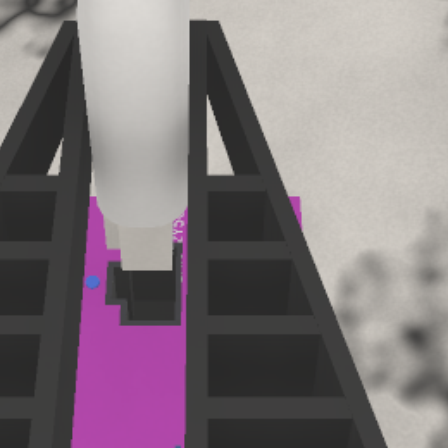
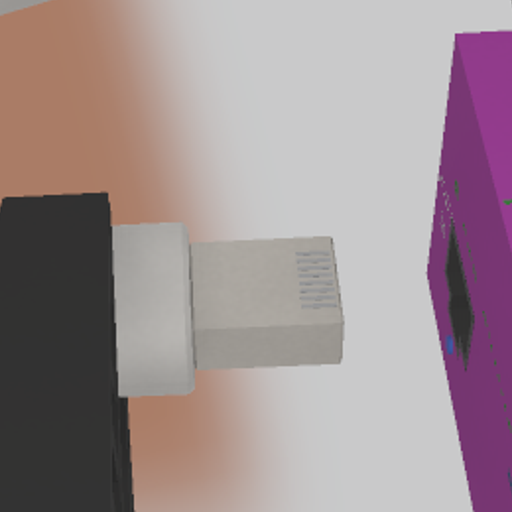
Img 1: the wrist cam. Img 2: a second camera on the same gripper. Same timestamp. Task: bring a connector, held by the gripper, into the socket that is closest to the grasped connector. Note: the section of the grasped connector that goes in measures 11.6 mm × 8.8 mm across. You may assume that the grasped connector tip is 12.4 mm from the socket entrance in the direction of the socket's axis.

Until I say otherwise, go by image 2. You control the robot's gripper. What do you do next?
It's lined up and straight, so push it straight in.
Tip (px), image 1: (148, 234)
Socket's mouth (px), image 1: (151, 282)
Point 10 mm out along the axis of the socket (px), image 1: (149, 244)
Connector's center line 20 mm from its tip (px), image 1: (143, 144)
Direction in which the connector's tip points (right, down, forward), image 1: [0.00, 0.70, 0.72]
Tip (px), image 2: (337, 299)
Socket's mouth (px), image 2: (459, 293)
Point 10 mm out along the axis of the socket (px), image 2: (360, 298)
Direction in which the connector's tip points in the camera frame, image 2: [1.00, -0.05, -0.05]
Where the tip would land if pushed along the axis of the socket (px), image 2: (458, 293)
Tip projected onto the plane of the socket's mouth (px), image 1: (151, 282)
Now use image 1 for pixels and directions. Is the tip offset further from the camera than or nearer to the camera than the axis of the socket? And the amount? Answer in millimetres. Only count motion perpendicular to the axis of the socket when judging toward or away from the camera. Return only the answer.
0.1 mm further
